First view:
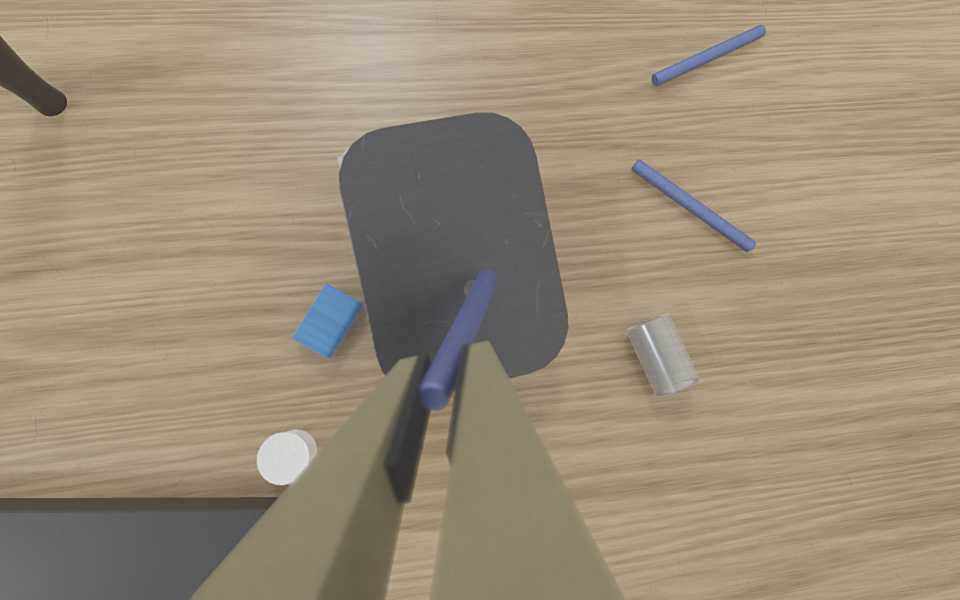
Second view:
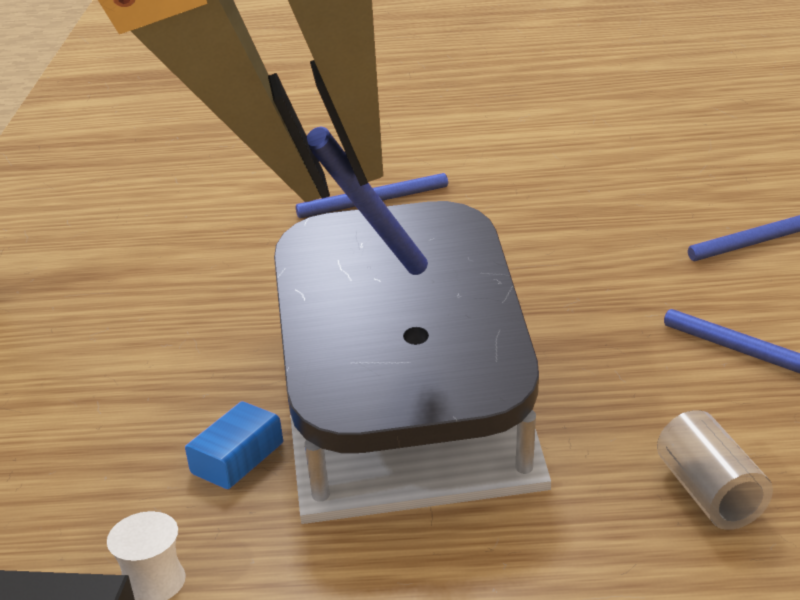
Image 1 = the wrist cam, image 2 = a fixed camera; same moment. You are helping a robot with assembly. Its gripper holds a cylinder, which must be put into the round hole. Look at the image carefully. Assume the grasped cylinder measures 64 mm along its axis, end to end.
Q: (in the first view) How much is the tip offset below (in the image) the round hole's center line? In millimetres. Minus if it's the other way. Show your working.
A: Tip at (487, 278), round hole at (474, 289)
Gap along the axis ≈ 22.4 mm
Pushed straight in, it lands at (477, 278)
Its miss has a component of 11.0 px toward the top of the picture
Scale that way ≈ 2.91 px/mm
Offset = 11.0 / 2.91 = 3.8 mm
So: -3.8
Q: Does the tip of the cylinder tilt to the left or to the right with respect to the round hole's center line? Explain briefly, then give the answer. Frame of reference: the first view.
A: Tip at (487, 278)
50 mm back along its center line: (450, 360)
If it were straight, that would be at (529, 277)
The difference has a component of 74.2 px to the left
At about 4.83 px/mm, that's 74.2 / 4.83 = 15.4 mm
Its tail end leans asin(15.4 / 50) = 18° that way, so its tip points to the right
So: Right
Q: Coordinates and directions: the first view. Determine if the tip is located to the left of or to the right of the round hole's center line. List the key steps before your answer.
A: Tip at (487, 278), round hole at (474, 289)
Gap along the axis ≈ 22.4 mm
Pushed straight in, it lands at (477, 278)
Its miss has a component of 3.0 px to the right
Scale that way ≈ 2.88 px/mm
Offset = 3.0 / 2.88 = 1.0 mm
So: Right
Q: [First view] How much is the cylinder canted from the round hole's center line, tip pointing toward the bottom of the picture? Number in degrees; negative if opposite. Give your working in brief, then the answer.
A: Tip at (487, 278)
50 mm back along its center line: (450, 360)
If it were straight, that would be at (529, 277)
The difference has a component of 83.6 px toward the bottom of the picture
At about 4.89 px/mm, that's 83.6 / 4.89 = 17.1 mm
Its tail end leans asin(17.1 / 50) = 20° that way, so its tip points toward the top of the picture
So: -20
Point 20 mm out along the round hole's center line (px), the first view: (483, 291)
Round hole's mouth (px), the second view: (415, 335)
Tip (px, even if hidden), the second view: (418, 266)
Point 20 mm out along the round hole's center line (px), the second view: (413, 282)
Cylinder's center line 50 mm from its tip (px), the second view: (342, 169)
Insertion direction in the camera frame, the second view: [0.04, 0.73, 0.68]
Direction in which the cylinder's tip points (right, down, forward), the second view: [0.36, 0.42, 0.83]
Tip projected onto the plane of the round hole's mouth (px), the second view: (420, 326)
